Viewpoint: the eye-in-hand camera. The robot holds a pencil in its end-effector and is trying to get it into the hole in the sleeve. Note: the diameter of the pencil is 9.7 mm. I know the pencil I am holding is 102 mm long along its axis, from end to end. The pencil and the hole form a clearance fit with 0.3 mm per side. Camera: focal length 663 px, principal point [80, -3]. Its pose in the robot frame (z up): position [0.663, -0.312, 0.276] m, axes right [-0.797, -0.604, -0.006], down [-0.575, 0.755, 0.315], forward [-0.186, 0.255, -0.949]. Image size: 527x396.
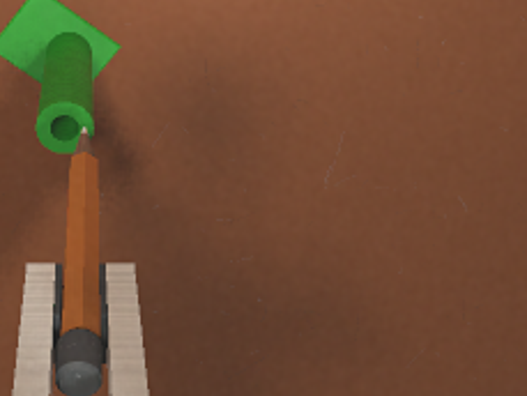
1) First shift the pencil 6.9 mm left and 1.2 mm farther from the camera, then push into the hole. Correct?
Yes. It's already straight, so go ahead.
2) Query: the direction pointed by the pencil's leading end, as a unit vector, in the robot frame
[-0.01, -0.01, -1.00]
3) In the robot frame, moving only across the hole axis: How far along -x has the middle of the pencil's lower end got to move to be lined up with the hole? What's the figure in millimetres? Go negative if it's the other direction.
-4.9
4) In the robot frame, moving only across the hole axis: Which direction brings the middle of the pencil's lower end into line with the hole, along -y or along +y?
+y
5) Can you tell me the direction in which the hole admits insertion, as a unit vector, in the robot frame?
[0.00, 0.00, -1.00]
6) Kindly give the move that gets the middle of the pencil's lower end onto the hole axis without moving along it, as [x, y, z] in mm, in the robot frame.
[4.9, 5.0, 0.0]
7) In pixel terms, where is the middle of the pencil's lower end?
[84, 128]
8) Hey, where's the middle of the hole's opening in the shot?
[64, 128]
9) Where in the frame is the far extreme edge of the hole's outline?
[64, 141]
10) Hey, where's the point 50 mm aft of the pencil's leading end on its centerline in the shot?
[82, 219]
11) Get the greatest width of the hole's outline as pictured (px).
29 px
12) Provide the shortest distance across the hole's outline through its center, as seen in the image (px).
26 px
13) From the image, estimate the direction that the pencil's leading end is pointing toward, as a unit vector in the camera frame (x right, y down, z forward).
[0.02, -0.32, 0.95]
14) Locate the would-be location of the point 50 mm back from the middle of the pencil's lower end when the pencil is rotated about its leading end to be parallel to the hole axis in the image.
[84, 219]
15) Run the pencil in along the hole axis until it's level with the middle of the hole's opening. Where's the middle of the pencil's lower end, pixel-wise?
[84, 125]
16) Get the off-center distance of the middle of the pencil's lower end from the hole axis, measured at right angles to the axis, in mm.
7.0 mm
